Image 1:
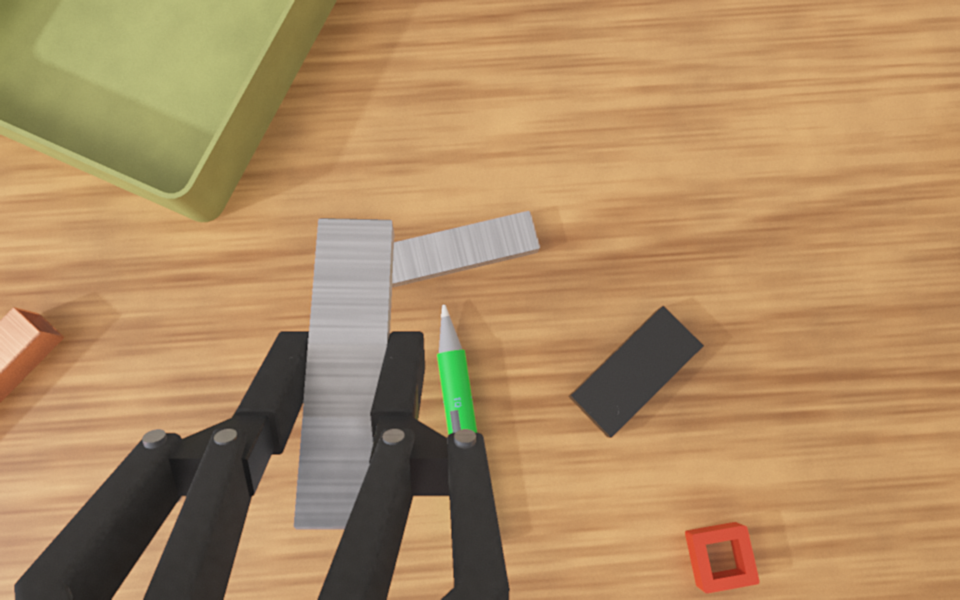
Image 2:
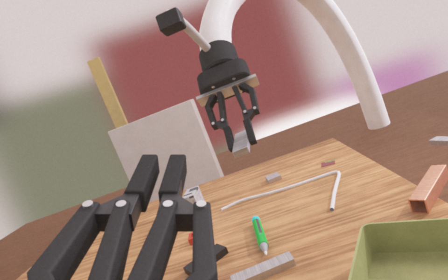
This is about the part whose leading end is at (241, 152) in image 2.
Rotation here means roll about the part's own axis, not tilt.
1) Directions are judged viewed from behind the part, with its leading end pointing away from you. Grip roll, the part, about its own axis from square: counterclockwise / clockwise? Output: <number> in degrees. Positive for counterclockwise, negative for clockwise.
-3
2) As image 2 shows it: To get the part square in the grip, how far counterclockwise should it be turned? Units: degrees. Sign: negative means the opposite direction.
-3
